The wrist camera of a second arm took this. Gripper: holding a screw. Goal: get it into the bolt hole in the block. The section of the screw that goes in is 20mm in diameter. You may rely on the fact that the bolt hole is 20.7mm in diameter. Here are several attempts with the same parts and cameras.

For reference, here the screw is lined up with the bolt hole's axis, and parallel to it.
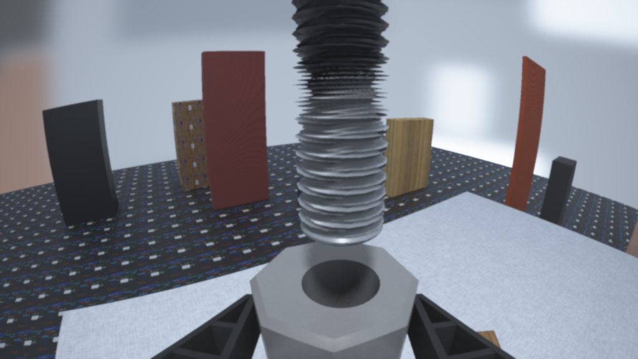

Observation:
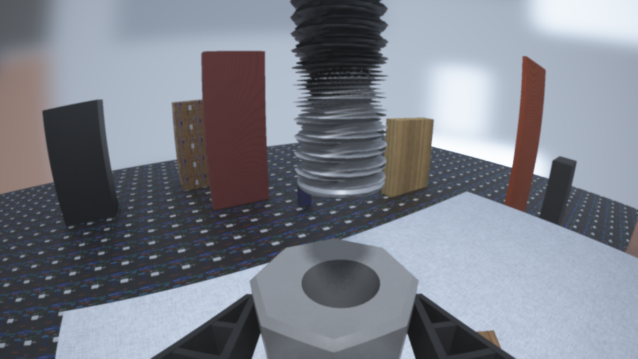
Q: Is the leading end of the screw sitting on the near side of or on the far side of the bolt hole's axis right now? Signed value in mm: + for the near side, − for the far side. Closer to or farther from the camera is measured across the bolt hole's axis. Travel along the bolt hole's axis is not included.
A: 0
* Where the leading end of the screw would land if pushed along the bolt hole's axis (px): [339, 281]
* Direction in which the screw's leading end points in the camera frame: [0.02, 0.95, 0.31]

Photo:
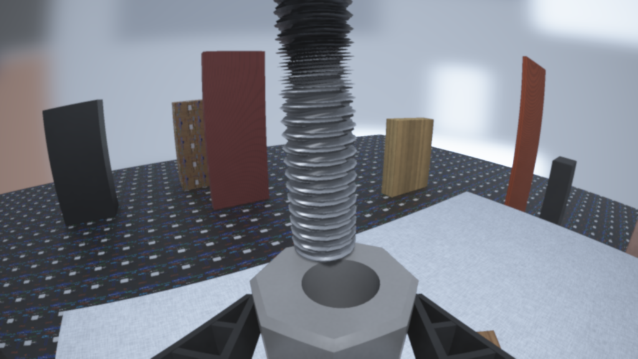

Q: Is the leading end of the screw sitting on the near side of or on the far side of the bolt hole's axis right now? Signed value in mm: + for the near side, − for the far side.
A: -18
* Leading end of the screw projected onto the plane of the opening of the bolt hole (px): [324, 246]
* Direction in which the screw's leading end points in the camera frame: [0.04, 0.92, 0.38]

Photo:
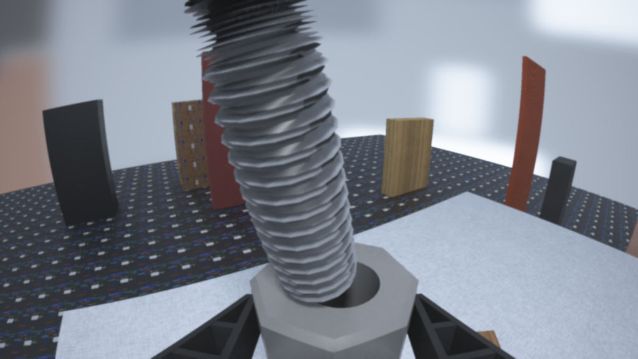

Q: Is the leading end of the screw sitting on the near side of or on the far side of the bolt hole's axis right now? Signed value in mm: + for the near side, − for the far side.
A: 2
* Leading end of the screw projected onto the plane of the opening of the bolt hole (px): [318, 286]
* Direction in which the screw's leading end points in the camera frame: [0.16, 0.82, 0.55]

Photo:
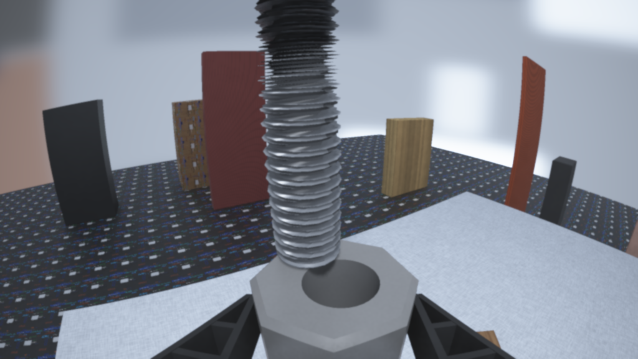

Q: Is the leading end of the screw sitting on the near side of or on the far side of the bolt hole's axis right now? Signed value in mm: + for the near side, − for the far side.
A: -15
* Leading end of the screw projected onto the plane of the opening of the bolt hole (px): [308, 252]
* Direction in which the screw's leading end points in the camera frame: [0.03, 0.92, 0.40]

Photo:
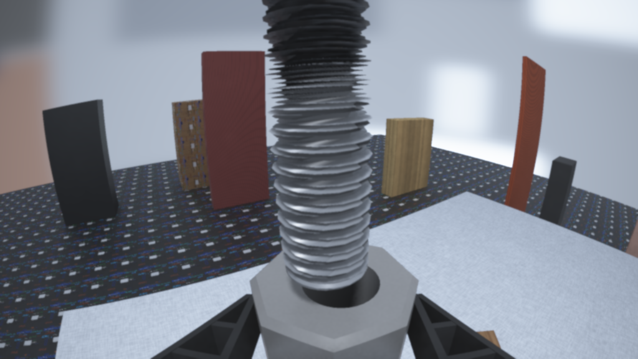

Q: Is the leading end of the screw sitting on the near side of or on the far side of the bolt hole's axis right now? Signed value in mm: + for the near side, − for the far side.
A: 4
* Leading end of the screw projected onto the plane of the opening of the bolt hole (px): [326, 291]
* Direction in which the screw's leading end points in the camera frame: [0.04, 0.94, 0.34]

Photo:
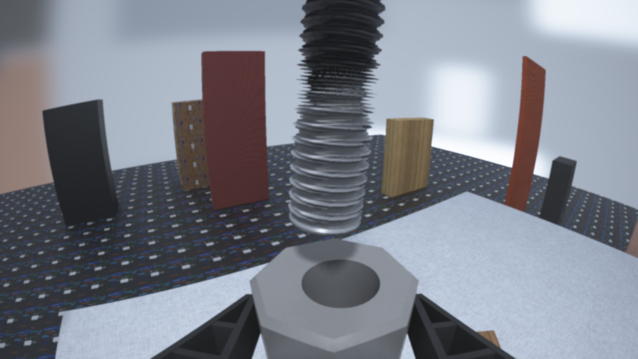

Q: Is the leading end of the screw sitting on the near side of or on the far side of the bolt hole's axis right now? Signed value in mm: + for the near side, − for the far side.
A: -9
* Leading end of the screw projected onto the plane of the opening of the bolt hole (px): [325, 261]
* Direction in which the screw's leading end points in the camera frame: [-0.08, 0.94, 0.32]

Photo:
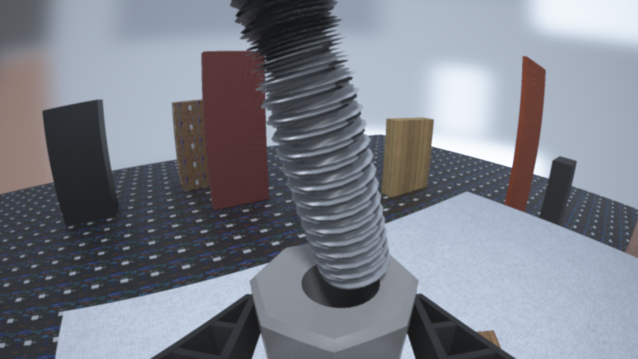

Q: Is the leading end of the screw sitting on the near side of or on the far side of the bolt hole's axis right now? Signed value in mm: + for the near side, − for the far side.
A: -5
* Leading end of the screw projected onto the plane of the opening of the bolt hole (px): [354, 271]
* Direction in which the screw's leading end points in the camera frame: [0.25, 0.87, 0.43]
